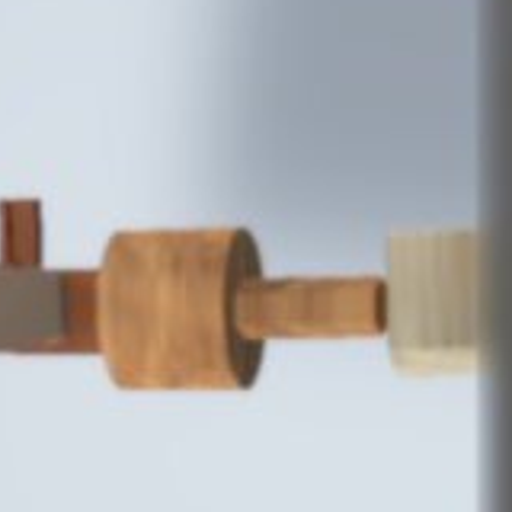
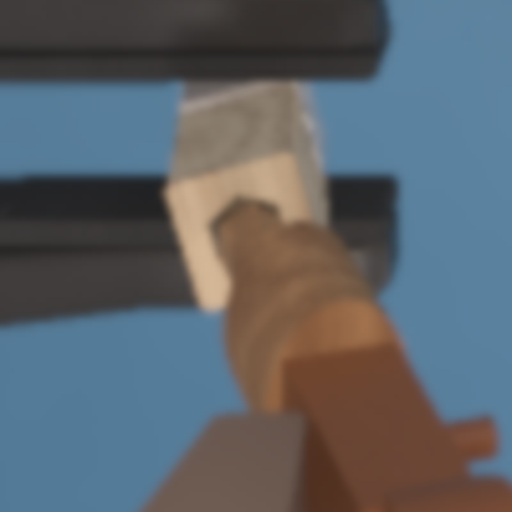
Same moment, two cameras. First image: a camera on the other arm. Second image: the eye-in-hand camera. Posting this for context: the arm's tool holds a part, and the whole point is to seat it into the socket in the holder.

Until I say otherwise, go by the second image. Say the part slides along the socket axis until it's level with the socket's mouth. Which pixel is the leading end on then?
(250, 232)

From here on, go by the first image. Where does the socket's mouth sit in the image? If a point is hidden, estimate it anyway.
(391, 306)

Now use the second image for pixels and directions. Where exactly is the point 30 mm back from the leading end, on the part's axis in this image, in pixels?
(378, 478)

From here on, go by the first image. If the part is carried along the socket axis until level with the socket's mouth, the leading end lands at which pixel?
(391, 306)

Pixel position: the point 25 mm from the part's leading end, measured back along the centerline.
(88, 311)

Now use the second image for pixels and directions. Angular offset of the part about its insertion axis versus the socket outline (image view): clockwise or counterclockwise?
clockwise

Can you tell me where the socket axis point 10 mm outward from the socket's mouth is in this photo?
(243, 302)

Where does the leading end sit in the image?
(249, 236)

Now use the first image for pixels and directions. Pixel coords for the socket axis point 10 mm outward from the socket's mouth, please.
(260, 312)

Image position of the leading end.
(382, 306)

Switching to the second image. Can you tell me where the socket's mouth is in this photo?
(247, 232)

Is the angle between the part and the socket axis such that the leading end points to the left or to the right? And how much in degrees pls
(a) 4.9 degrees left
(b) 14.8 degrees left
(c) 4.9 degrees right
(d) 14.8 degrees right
b

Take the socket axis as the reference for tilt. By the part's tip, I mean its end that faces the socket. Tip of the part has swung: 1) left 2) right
1

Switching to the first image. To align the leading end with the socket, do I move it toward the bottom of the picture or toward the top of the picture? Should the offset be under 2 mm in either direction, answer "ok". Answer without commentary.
ok
